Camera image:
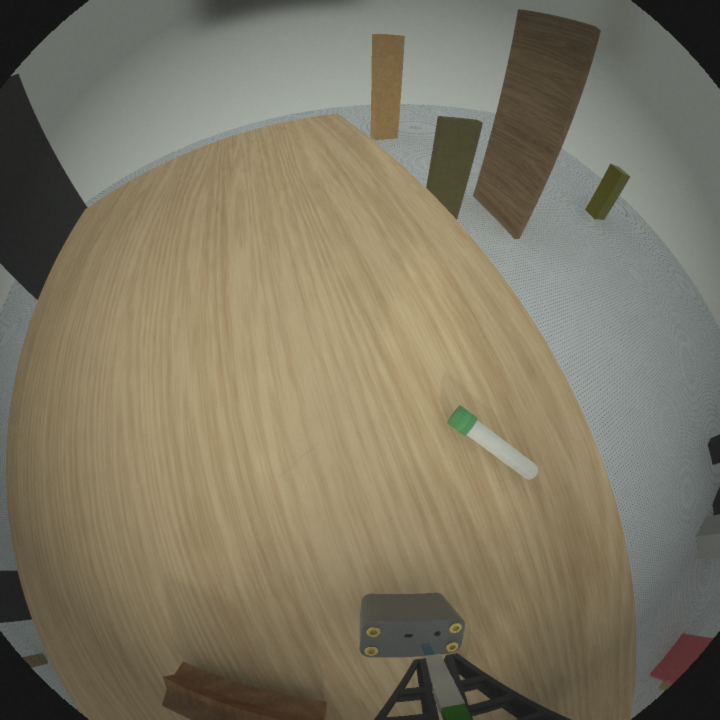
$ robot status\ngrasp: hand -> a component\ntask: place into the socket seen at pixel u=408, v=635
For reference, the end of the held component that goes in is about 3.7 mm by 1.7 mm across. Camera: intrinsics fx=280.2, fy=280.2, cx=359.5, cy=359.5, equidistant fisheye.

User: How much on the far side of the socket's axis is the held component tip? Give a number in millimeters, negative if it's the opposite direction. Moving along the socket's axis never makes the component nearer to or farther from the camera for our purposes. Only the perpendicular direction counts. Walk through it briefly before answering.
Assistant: Tip at [425, 643], socket at [408, 635]
Gap along the axis ≈ 29.8 mm
Pushed straight in, it lands at [412, 614]
Its miss has a component of 19.4 px closer to the camera
Scale that way ≈ 1.61 px/mm
Offset = 19.4 / 1.61 = 12.0 mm
Answer: -12.0
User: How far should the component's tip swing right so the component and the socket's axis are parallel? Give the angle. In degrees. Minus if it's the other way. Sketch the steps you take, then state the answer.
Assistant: Tip at [425, 643]
20 mm back along its center line: [437, 672]
If it were straight, that would be at [438, 671]
The difference has a component of 1.3 px left
At about 3.29 px/mm, that's 1.3 / 3.29 = 0.4 mm
Its tail end leans asin(0.4 / 20) = 1° that way, so its tip points right
Answer: -1
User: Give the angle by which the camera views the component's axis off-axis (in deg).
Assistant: 36
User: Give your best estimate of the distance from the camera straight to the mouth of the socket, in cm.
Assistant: 15.4 cm
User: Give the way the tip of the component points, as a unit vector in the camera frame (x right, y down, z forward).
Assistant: [0.02, 0.41, 0.91]
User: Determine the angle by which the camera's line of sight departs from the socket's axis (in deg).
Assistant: 32
